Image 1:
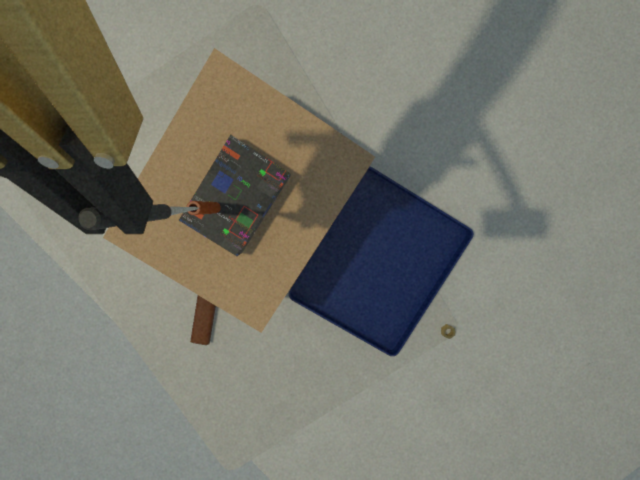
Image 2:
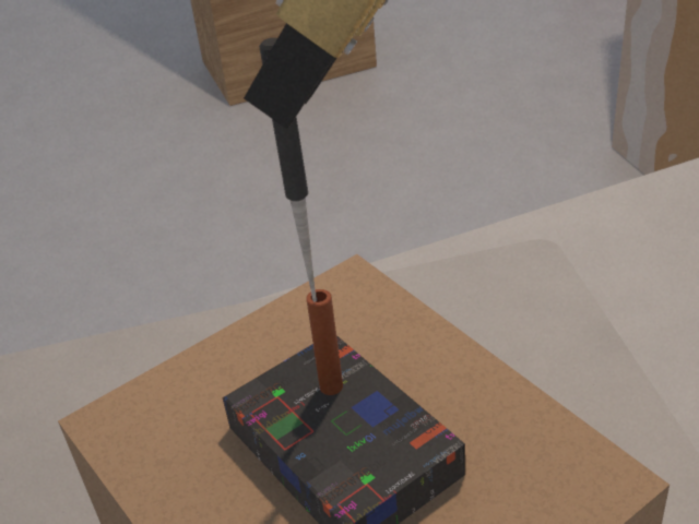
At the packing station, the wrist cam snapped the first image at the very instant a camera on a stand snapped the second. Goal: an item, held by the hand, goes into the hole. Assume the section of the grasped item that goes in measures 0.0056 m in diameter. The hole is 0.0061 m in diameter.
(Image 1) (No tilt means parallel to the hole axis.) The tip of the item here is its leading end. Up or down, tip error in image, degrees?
Up 2°

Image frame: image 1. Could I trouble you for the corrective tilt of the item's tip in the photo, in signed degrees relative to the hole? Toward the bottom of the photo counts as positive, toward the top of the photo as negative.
+2°

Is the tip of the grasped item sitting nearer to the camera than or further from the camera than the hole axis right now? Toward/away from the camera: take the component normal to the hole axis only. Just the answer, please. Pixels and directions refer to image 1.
Nearer

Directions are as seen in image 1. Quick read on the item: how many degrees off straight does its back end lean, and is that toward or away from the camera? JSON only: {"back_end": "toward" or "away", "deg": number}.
{"back_end": "away", "deg": 2}

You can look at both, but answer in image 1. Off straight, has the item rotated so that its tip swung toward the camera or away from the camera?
Toward the camera
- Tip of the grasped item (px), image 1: (198, 208)
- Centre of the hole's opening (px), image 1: (193, 207)
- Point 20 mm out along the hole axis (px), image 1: (181, 208)
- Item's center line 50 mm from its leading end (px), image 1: (162, 211)
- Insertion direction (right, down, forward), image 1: [-0.03, -0.11, 0.99]
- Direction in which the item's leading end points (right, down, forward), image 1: [0.00, -0.14, 0.99]
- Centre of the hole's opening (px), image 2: (318, 296)
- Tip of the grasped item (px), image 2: (314, 300)
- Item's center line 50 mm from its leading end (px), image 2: (296, 188)
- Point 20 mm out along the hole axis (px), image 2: (313, 255)
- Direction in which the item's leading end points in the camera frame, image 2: [0.11, 0.79, 0.60]
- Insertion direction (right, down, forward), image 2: [0.08, 0.77, 0.63]
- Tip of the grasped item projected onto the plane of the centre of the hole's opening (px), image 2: (315, 303)
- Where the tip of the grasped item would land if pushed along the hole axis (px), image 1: (198, 208)

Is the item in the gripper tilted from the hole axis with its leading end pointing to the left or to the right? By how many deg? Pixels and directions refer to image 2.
Right, 1°
